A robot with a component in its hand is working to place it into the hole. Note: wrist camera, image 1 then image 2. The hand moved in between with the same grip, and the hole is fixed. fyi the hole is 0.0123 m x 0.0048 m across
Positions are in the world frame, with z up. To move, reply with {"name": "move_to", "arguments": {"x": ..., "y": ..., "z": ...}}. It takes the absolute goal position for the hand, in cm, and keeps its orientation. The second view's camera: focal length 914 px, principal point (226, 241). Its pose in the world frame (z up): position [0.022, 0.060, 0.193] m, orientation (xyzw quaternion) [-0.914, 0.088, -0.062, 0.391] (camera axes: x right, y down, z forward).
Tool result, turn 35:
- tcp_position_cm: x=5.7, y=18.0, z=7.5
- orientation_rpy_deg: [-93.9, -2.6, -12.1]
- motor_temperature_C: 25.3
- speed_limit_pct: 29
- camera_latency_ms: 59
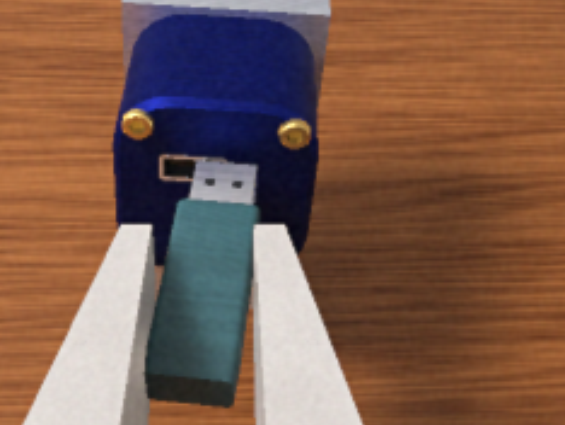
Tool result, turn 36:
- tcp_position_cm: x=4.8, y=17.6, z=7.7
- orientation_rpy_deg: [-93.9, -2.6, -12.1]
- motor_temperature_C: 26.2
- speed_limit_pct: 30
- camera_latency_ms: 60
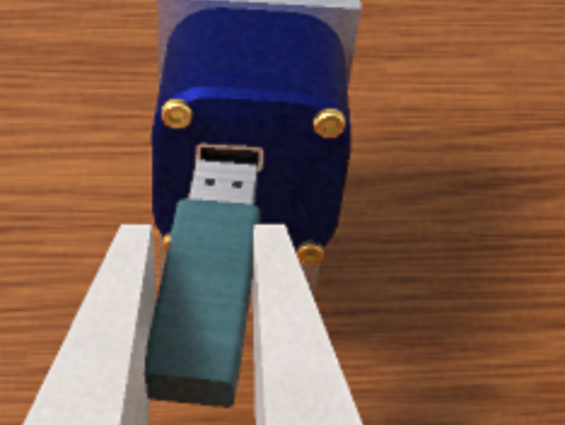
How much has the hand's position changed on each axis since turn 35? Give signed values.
x=-0.9, y=-0.4, z=0.2
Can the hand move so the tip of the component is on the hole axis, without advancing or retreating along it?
{"name": "move_to", "arguments": {"x": 4.8, "y": 17.6, "z": 7.3}}
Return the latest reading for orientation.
[-93.9, -2.6, -12.1]
